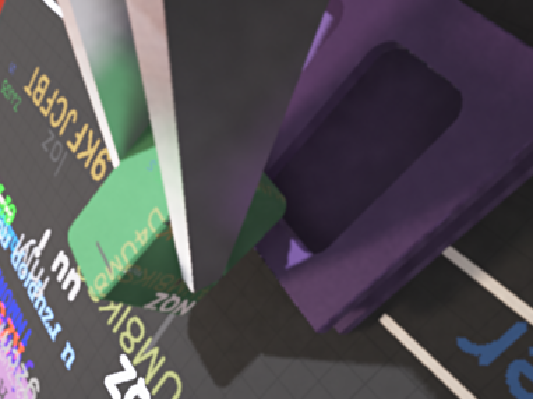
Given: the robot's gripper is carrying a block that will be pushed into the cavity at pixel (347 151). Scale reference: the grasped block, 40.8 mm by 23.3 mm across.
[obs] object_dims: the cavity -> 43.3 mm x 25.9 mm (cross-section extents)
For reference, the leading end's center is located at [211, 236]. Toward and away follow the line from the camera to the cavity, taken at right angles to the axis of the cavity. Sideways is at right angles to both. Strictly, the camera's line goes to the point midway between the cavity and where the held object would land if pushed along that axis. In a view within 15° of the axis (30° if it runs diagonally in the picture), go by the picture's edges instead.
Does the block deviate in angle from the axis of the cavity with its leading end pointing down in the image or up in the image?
Down
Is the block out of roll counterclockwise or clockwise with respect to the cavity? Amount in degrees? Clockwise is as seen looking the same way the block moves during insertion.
0°
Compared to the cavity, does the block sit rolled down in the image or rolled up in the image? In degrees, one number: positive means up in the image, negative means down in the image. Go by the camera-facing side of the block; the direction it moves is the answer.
0
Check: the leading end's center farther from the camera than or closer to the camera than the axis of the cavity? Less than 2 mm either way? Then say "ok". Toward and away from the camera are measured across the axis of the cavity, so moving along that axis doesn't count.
Farther
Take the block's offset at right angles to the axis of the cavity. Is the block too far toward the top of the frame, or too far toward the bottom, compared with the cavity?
Too far toward the bottom
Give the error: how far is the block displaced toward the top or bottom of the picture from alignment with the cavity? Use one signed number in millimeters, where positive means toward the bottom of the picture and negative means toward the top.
+28.3 mm
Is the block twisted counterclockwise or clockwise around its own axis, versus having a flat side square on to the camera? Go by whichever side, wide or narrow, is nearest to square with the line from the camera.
Clockwise
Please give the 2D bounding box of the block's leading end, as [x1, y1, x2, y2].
[148, 150, 290, 318]
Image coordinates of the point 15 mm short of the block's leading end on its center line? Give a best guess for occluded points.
[172, 220]
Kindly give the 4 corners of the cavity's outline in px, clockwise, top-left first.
[385, 31], [475, 101], [311, 263], [252, 189]
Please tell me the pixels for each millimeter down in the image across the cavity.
4.9
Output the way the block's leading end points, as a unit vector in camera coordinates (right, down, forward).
[0.67, 0.17, 0.72]
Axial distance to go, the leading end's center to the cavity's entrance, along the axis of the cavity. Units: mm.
4.6 mm
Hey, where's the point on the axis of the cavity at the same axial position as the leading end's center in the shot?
[337, 146]
